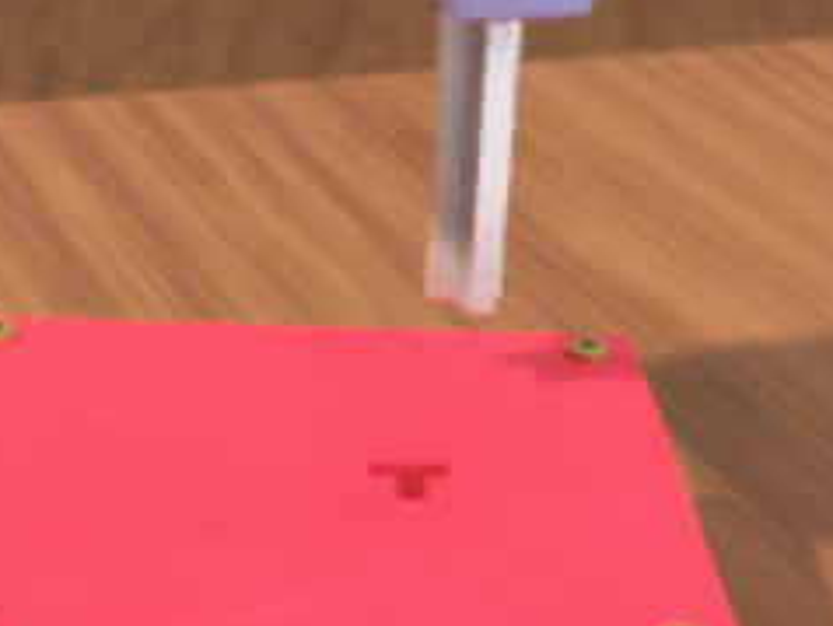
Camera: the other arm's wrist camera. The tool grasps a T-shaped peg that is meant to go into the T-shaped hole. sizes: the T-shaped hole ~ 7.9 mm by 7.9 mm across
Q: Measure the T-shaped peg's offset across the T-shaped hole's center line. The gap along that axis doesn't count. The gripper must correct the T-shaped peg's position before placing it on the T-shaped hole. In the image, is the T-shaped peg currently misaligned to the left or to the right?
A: To the right
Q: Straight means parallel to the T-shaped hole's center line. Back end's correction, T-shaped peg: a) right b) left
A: a
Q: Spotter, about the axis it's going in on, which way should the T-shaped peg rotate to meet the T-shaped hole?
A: Clockwise
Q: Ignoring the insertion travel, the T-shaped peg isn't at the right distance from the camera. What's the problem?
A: It's too far from the camera.
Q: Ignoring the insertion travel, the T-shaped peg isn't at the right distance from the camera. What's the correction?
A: Bring it closer to the camera.
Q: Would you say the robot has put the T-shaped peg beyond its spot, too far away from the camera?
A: Yes
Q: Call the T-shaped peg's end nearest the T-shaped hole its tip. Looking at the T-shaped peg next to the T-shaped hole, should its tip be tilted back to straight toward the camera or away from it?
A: Its tip should be tilted back away from the camera.
